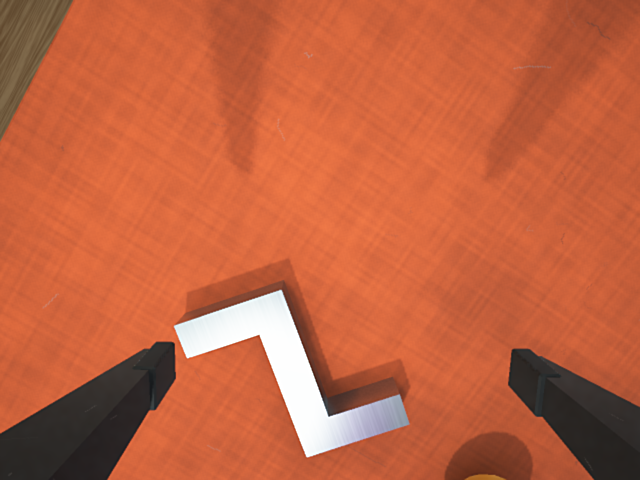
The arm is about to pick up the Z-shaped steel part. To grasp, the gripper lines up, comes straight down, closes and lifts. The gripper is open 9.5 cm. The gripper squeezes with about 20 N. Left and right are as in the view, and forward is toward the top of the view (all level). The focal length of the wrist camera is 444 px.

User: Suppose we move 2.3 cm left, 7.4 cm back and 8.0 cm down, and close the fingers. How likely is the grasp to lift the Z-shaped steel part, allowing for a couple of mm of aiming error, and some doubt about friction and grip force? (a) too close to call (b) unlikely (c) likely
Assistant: b

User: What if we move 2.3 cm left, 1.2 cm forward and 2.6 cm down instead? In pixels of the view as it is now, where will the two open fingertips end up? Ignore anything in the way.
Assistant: [127, 293] and [409, 299]

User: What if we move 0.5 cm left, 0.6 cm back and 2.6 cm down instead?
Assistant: [184, 345] and [460, 350]

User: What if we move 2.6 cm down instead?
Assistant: [199, 327] and [475, 333]

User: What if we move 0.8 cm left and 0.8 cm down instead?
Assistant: [156, 348] and [469, 354]
